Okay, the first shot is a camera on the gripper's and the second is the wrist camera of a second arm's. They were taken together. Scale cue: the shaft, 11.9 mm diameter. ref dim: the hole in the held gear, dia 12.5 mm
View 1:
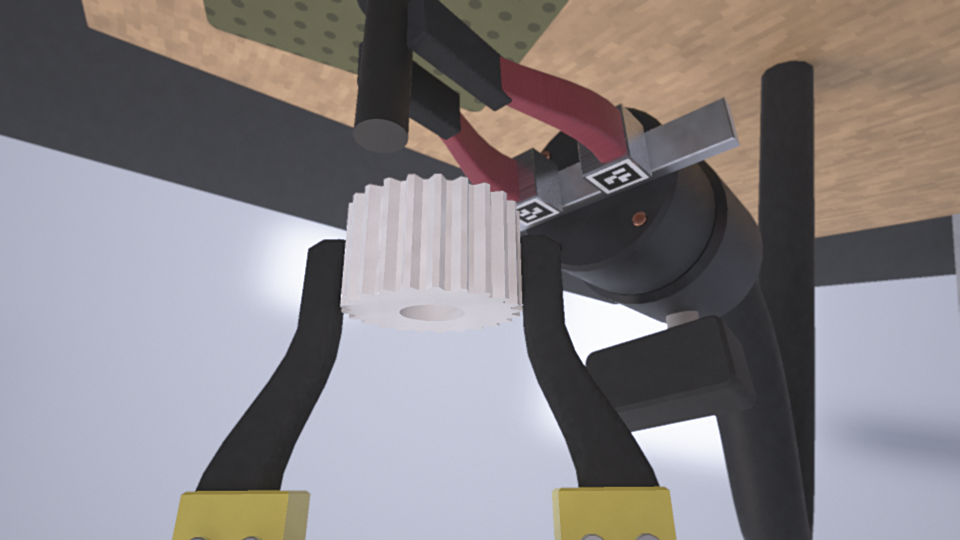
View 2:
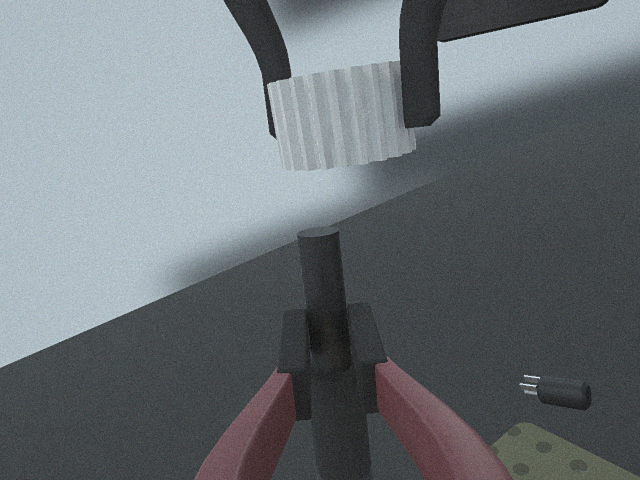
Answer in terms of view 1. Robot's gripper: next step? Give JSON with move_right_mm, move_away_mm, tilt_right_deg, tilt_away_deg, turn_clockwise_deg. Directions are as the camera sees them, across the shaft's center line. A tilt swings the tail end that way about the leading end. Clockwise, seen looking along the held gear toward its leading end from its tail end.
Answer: {"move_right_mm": -12.2, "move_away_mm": 2.5, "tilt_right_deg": 0, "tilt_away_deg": -4, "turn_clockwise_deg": 0}
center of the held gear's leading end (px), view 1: [435, 215]
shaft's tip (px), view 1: [380, 136]
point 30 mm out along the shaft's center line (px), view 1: [370, 262]
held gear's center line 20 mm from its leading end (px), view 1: [432, 311]
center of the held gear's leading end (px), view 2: [348, 157]
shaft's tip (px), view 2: [317, 231]
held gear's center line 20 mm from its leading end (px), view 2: [336, 74]
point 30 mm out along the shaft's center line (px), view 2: [305, 121]
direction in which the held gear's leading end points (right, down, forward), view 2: [0.16, 0.95, 0.29]
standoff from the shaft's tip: 20.1 mm
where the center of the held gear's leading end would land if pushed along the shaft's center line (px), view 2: [355, 233]
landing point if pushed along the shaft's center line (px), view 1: [437, 134]
